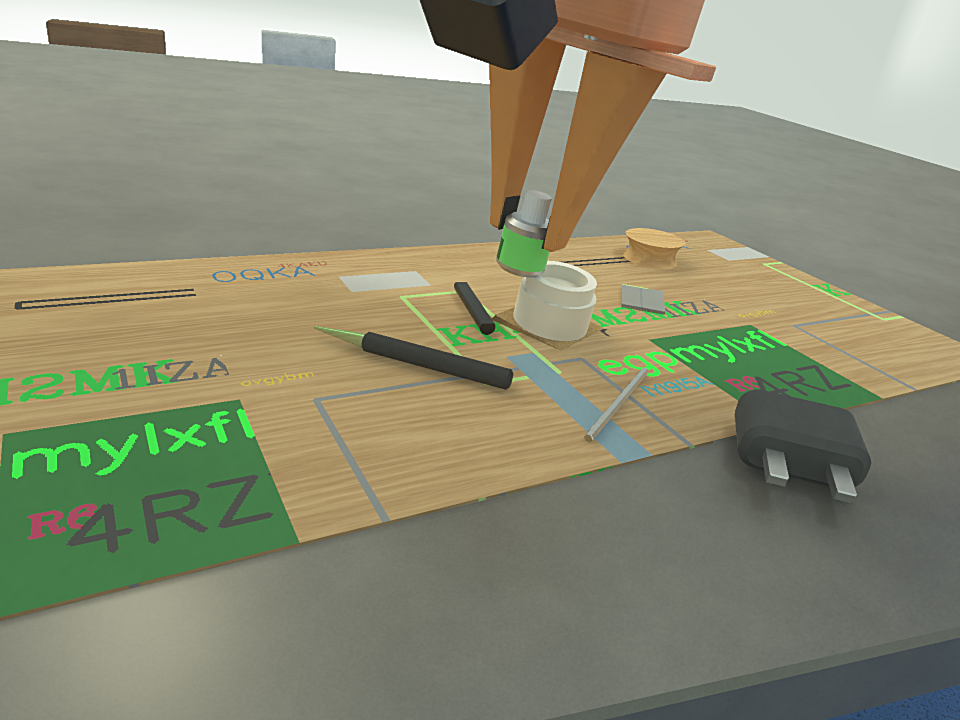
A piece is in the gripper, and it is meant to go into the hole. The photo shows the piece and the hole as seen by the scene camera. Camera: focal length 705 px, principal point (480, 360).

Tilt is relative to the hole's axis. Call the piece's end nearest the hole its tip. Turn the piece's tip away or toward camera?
away

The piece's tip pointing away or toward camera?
toward

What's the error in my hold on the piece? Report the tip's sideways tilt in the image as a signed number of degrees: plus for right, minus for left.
-2°

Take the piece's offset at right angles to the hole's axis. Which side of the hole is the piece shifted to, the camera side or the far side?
The camera side, 6 mm.

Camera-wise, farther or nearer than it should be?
Nearer

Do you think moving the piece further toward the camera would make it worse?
Yes

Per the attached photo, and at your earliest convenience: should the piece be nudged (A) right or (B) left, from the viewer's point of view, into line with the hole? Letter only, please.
A

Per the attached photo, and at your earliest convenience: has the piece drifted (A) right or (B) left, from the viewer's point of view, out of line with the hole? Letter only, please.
B

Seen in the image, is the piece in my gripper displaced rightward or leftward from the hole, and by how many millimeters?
Leftward, 21 mm
